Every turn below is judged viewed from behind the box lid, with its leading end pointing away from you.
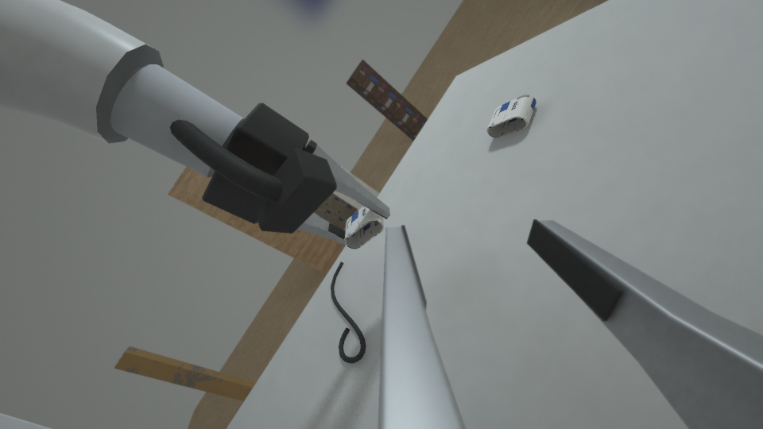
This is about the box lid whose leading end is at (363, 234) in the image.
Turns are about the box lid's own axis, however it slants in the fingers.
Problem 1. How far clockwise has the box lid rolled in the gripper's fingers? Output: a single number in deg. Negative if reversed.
-6.7
